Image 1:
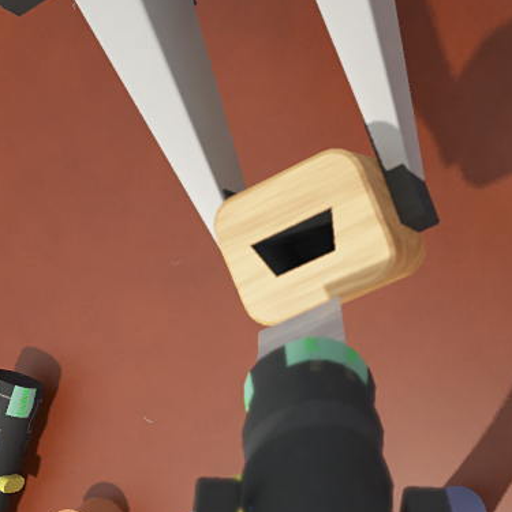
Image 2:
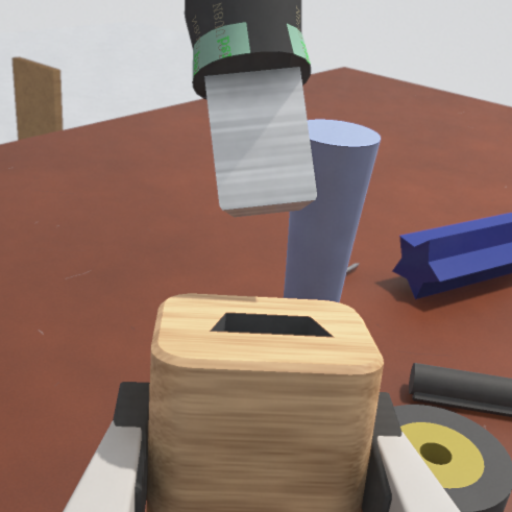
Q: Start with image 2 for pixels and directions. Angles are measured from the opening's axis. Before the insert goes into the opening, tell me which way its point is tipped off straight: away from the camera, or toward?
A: Toward
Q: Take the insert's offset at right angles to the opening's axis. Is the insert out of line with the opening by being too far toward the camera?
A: No
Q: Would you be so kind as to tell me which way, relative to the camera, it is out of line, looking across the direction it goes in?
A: Away from the camera
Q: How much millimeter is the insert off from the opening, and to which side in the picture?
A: 2.0 mm to the left
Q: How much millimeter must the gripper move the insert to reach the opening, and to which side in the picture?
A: 2.0 mm to the right
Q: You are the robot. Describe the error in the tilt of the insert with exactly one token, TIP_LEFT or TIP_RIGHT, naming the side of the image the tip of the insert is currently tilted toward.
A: TIP_RIGHT
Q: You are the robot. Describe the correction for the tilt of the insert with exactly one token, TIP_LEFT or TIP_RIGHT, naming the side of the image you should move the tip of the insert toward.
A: TIP_LEFT
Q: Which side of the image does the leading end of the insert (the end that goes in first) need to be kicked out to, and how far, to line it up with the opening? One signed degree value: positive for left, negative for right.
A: 12°
